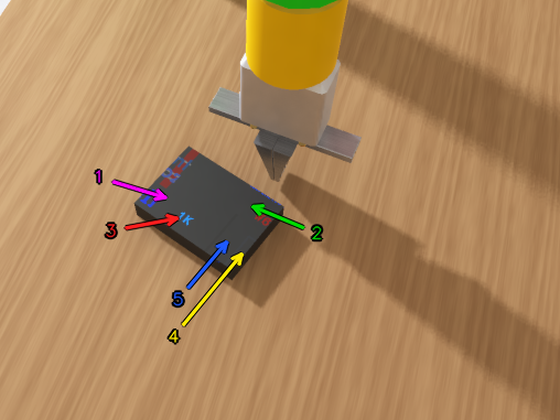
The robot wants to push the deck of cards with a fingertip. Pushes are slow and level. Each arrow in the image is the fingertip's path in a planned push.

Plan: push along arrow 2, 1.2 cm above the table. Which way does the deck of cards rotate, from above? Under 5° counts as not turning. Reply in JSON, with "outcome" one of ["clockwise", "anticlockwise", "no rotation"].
{"outcome": "anticlockwise"}
